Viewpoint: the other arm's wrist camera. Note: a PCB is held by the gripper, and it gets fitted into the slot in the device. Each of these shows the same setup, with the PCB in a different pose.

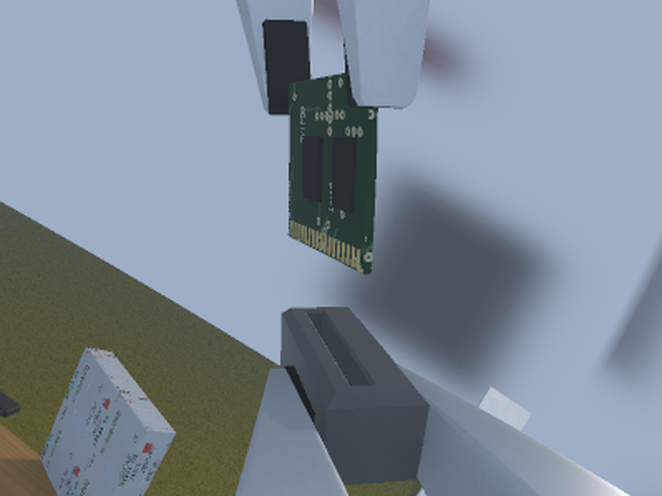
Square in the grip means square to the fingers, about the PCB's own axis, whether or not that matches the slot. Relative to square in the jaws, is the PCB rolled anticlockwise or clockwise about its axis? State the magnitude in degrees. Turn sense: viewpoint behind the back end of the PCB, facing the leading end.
0.0 degrees
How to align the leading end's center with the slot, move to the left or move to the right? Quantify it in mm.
2.8 mm right
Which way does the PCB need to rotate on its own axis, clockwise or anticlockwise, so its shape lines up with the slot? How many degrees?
11.1 degrees clockwise

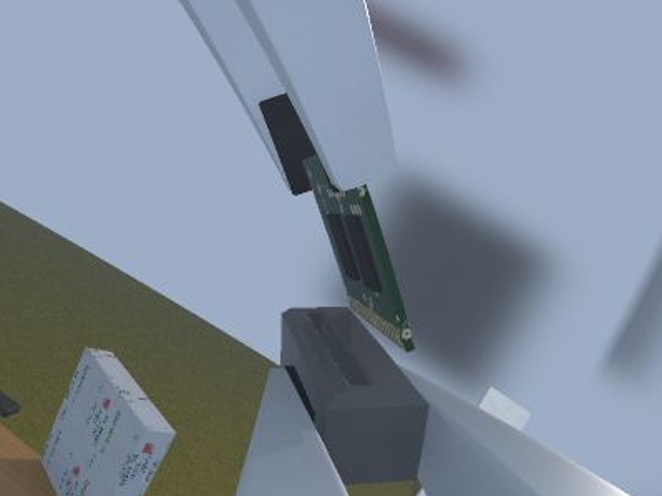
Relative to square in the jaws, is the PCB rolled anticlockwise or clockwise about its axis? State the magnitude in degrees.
0.0 degrees
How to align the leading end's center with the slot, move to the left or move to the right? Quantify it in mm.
8.3 mm left
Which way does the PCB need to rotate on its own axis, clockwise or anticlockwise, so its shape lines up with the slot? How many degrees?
0.0 degrees
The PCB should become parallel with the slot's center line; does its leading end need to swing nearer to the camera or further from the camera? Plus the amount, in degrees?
1.1 degrees further

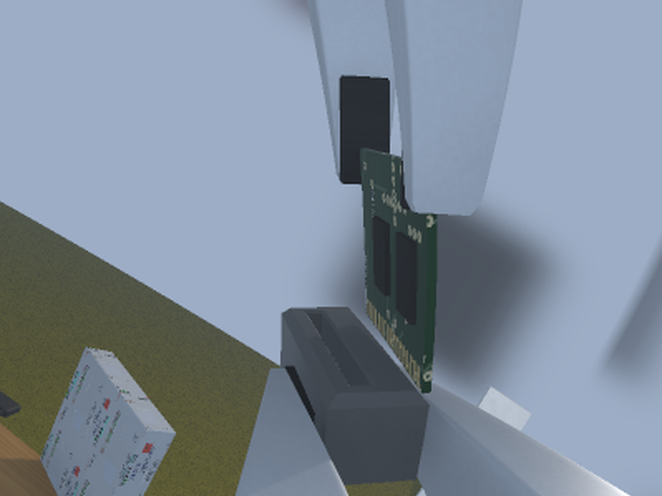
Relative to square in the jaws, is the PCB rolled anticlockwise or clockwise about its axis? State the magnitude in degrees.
0.1 degrees clockwise
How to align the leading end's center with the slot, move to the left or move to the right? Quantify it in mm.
11.2 mm left
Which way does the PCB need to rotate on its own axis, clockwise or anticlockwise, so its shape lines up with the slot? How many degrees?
2.1 degrees anticlockwise
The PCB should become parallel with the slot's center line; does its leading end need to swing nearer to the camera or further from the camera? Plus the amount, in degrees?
3.3 degrees nearer

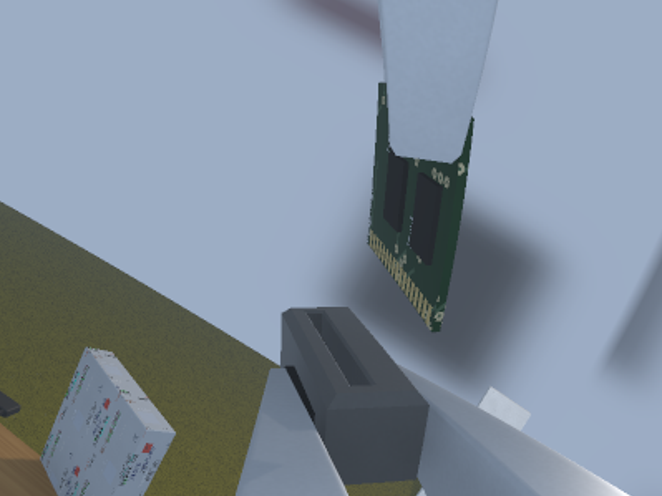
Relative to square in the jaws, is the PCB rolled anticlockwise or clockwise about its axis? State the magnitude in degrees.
19.0 degrees anticlockwise
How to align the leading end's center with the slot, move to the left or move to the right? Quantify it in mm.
11.4 mm left
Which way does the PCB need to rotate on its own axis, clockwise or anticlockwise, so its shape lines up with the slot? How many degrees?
1.0 degrees clockwise
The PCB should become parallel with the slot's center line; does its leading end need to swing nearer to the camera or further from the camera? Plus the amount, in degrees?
11.2 degrees nearer

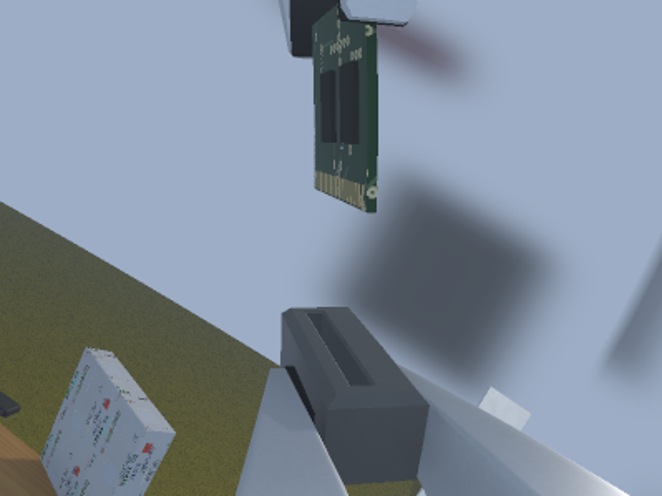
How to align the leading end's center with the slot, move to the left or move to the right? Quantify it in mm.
0.0 mm
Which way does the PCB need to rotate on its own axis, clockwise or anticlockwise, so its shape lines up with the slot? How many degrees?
0.0 degrees
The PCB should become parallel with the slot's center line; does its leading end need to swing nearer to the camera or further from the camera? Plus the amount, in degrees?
0.0 degrees

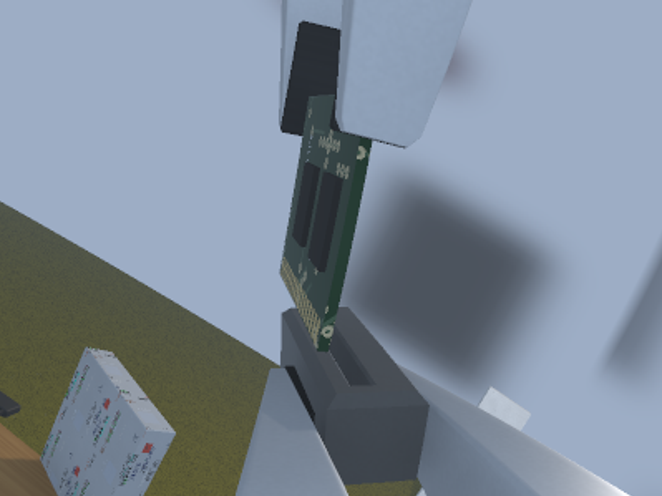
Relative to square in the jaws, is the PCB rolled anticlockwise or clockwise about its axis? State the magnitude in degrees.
0.2 degrees anticlockwise
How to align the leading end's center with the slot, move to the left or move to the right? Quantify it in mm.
6.5 mm right
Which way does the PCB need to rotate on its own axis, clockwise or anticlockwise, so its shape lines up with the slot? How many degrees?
0.0 degrees
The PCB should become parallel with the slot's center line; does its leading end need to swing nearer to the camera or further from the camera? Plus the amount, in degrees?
0.8 degrees nearer

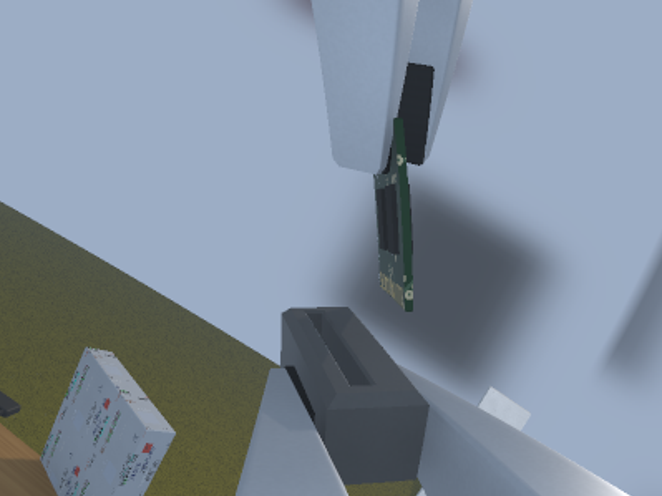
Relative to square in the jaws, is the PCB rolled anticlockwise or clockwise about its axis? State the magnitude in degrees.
32.2 degrees anticlockwise
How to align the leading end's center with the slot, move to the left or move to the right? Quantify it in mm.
11.3 mm left
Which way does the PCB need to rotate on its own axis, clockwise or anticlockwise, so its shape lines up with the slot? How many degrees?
10.9 degrees anticlockwise
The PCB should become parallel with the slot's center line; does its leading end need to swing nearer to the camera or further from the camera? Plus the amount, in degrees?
7.5 degrees further

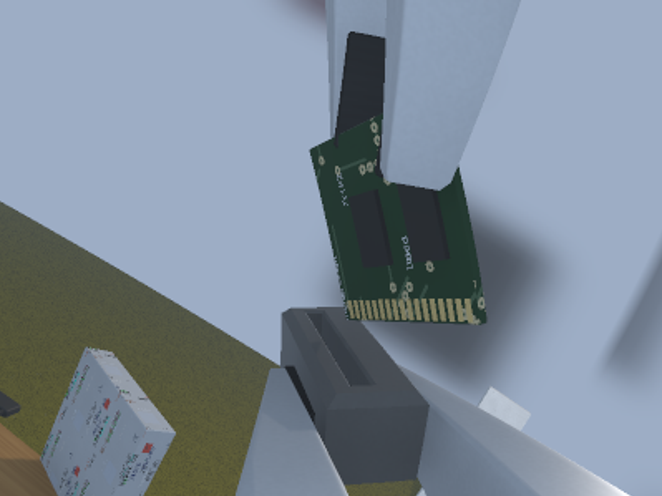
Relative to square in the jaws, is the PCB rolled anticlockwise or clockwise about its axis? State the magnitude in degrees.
23.3 degrees anticlockwise
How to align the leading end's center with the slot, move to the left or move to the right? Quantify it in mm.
13.0 mm left
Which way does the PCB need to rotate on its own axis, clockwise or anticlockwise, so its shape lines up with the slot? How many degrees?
19.9 degrees clockwise
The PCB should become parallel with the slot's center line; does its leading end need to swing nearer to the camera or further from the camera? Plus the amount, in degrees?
9.8 degrees further
